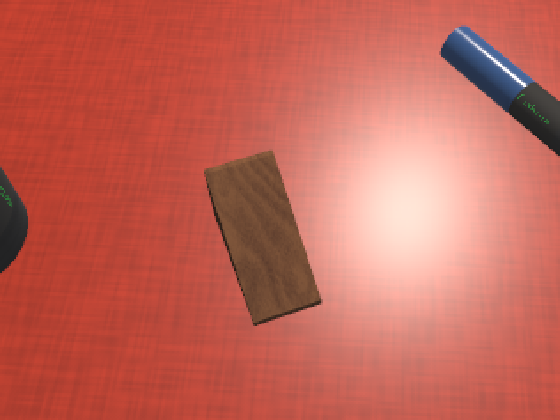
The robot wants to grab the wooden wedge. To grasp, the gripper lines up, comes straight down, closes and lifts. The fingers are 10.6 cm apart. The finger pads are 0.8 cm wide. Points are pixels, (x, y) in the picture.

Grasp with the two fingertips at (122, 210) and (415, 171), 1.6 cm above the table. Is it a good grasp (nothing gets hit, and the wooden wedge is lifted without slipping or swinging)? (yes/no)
yes
